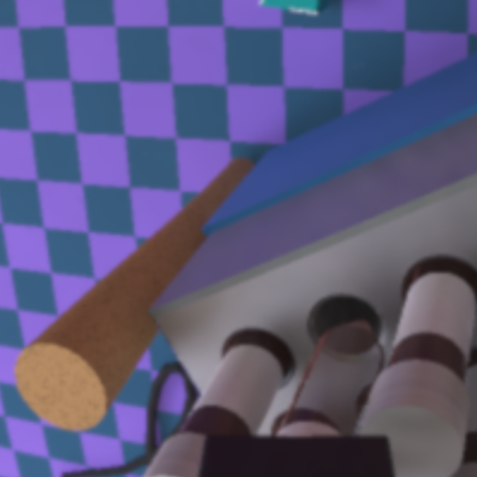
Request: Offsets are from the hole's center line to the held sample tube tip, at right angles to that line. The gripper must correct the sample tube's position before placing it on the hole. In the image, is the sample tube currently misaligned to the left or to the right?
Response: To the right
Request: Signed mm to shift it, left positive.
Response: 2.4 mm
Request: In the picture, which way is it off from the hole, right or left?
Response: right
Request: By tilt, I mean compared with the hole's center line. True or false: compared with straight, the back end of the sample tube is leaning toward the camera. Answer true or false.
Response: true
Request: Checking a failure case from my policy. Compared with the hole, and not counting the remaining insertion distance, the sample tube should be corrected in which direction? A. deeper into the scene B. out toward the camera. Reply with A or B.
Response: A
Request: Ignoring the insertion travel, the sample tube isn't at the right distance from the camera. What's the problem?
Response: It's too close to the camera.
